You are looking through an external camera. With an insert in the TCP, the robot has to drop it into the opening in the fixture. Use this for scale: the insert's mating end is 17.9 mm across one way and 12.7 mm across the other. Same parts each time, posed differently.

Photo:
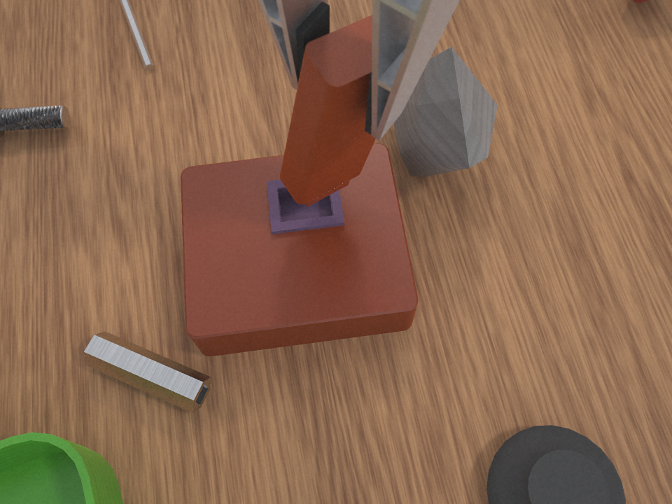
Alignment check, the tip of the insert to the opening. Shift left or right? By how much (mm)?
5.5 mm left

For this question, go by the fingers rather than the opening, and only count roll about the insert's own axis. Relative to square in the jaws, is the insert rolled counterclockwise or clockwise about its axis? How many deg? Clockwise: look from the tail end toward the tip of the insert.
20 degrees clockwise

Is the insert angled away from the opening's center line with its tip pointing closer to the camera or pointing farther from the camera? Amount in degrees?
5 degrees farther
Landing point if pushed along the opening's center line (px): [319, 200]
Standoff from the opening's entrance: 12.7 mm

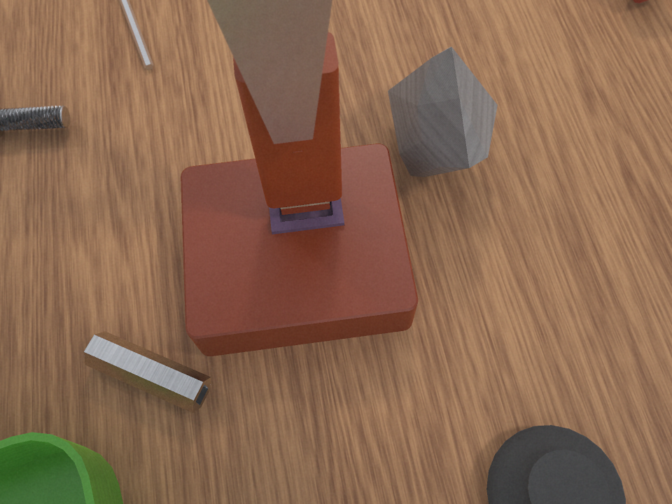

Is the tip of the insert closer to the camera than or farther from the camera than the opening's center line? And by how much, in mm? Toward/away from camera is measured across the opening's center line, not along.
0.0 mm

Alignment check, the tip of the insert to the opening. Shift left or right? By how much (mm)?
0.0 mm

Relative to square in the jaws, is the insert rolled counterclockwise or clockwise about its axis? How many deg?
0 degrees

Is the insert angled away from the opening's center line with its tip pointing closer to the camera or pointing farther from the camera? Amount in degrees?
0 degrees
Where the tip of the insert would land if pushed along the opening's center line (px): [304, 201]
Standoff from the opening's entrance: 2.7 mm

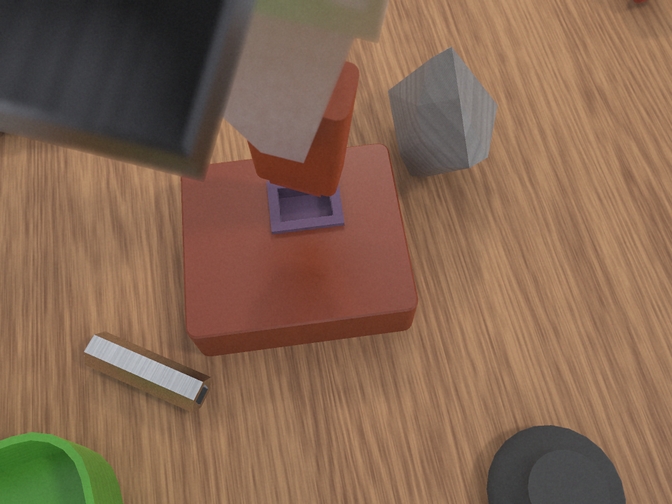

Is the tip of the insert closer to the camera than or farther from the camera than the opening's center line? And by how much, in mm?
2.1 mm closer

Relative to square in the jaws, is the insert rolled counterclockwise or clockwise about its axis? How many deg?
2 degrees clockwise

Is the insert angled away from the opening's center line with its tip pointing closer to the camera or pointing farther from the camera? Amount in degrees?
16 degrees farther
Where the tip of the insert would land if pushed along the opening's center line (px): [304, 206]
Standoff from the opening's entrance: 23.3 mm

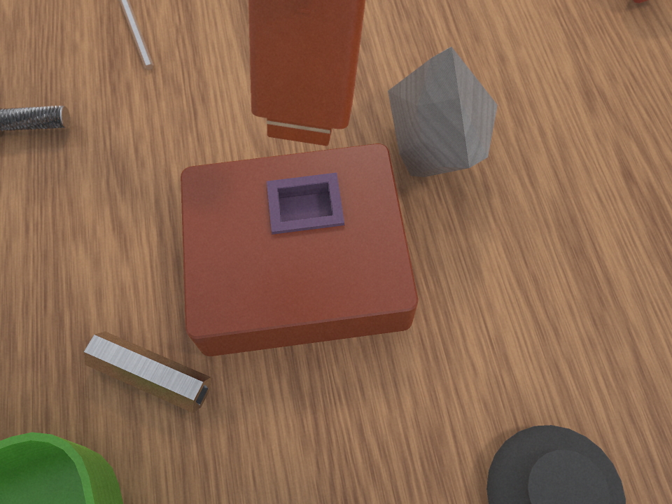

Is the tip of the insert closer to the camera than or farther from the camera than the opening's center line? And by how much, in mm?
7.3 mm closer

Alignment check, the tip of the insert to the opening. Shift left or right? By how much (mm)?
2.0 mm left

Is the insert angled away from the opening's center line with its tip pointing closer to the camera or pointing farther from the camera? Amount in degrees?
13 degrees closer
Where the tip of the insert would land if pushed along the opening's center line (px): [312, 217]
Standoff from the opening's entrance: 56.3 mm

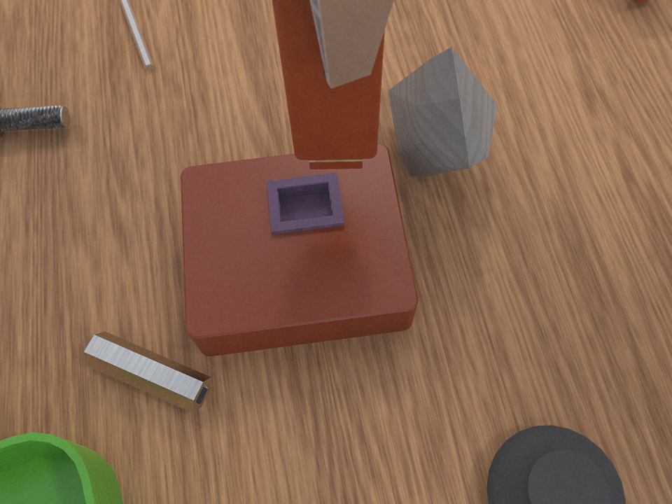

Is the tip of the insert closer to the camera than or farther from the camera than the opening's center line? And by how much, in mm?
3.8 mm farther

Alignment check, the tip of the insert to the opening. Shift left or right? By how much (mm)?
12.8 mm left

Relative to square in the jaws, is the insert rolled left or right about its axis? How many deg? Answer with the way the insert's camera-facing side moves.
23 degrees left

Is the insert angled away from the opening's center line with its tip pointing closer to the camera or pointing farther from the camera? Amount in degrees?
0 degrees
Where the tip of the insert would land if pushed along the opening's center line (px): [337, 189]
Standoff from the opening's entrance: 24.4 mm

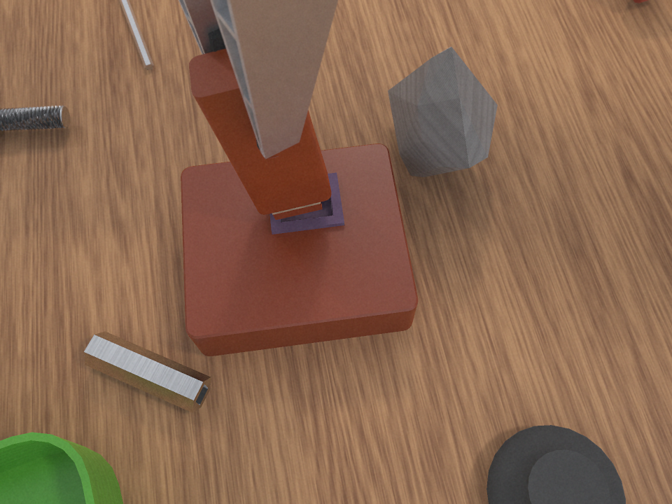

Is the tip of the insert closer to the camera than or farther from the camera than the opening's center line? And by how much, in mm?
0.4 mm closer

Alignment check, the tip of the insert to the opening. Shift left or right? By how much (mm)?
2.9 mm right

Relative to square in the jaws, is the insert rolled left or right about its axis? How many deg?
22 degrees left
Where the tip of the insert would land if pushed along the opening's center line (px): [297, 203]
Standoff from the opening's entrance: 2.1 mm

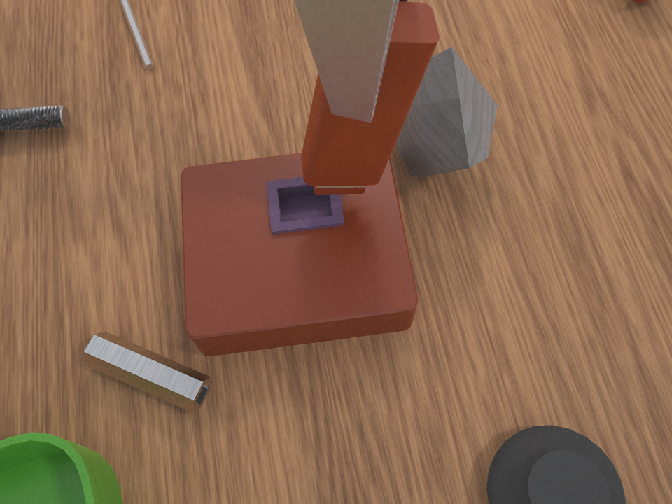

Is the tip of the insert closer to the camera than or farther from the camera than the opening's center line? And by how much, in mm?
1.7 mm farther

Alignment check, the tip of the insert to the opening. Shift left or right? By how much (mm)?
12.6 mm left

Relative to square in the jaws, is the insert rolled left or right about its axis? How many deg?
23 degrees right

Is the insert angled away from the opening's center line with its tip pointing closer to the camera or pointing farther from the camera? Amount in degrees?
1 degree closer
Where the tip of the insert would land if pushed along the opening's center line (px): [337, 194]
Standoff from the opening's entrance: 10.8 mm

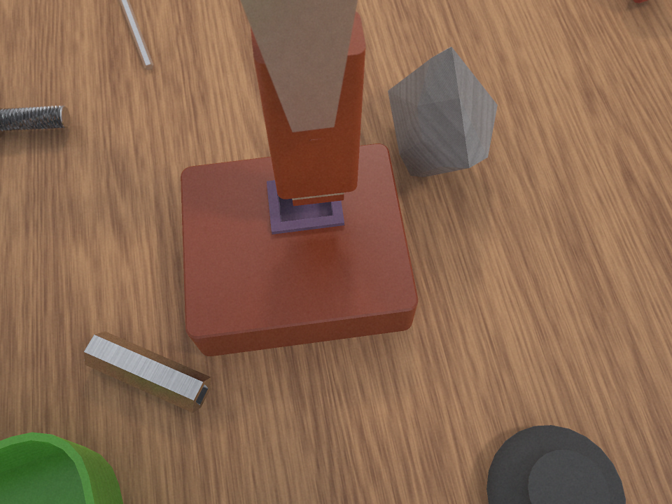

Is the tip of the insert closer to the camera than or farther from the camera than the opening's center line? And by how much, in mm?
3.5 mm closer

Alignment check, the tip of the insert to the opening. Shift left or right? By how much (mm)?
4.8 mm left

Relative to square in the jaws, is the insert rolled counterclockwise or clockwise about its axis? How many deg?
0 degrees

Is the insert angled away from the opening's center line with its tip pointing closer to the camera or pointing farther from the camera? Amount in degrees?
1 degree farther
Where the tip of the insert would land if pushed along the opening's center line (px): [318, 208]
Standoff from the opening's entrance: 14.5 mm
